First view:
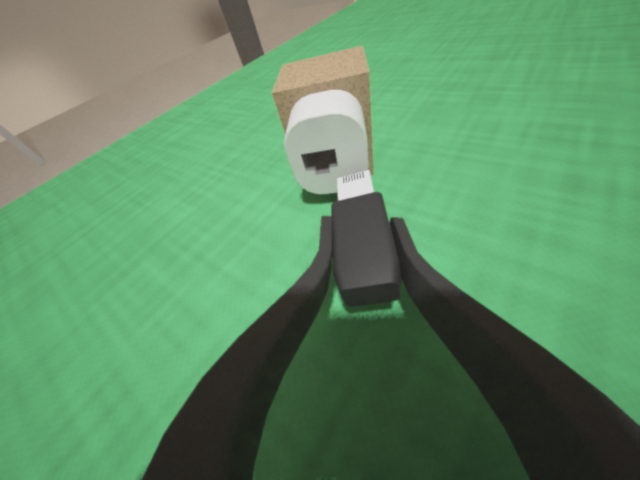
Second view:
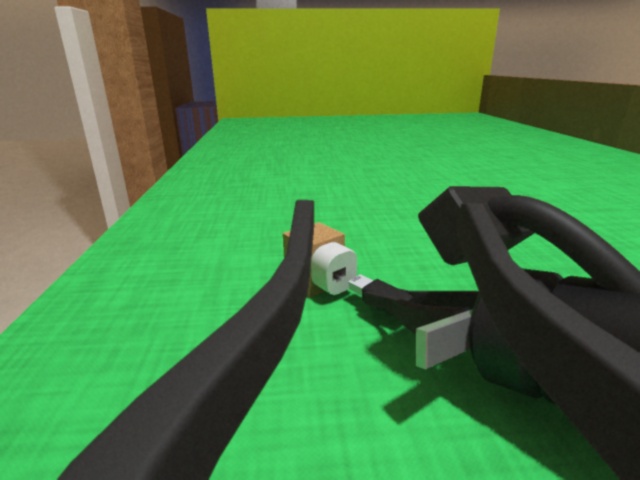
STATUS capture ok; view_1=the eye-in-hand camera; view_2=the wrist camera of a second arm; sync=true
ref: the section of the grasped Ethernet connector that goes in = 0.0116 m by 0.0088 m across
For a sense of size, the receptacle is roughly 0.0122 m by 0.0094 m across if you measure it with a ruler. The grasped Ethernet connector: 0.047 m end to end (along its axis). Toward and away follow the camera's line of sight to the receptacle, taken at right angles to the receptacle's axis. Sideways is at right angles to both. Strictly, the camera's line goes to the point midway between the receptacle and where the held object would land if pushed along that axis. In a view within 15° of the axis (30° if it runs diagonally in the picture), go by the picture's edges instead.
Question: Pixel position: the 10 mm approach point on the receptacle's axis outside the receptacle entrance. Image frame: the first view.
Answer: (318,177)
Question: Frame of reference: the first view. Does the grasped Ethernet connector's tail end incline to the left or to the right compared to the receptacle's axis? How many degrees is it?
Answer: right, 1.4°
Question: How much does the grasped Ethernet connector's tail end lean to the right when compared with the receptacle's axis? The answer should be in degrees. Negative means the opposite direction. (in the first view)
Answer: 1.4
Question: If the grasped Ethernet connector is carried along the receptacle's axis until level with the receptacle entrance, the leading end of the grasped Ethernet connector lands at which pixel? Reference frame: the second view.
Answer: (351,279)
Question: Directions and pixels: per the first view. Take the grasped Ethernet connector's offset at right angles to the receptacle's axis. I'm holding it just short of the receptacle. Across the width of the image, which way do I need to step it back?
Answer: To the left.
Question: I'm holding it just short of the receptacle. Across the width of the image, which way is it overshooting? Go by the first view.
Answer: To the right.
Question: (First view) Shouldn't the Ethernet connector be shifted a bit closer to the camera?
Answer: Yes
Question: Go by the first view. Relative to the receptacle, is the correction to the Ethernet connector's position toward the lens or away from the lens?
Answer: Toward the lens
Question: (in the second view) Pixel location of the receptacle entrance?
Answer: (339,274)
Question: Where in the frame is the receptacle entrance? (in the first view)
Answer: (319,160)
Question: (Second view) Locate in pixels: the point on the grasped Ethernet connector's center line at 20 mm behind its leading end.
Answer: (375,292)
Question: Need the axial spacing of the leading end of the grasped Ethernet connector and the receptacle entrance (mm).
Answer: 3.2 mm
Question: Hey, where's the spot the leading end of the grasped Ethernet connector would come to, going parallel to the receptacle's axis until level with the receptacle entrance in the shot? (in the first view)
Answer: (354,175)
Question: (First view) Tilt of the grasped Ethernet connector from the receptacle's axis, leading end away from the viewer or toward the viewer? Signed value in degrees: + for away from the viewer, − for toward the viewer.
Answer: 1.9
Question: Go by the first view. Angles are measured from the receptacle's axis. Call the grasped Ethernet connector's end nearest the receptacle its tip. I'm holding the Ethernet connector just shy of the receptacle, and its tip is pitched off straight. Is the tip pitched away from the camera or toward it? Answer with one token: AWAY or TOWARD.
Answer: AWAY
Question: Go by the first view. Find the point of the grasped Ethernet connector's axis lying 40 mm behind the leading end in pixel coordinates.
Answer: (367,272)
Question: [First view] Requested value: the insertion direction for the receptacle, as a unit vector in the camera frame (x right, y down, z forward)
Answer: [0.03, -0.78, 0.63]
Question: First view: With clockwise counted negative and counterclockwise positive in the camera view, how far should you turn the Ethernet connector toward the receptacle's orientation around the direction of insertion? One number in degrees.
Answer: -6.6°
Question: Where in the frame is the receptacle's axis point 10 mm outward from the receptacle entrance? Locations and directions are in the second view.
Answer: (349,279)
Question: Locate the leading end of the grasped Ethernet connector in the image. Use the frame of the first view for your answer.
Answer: (354,181)
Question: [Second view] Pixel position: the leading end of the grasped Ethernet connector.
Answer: (354,281)
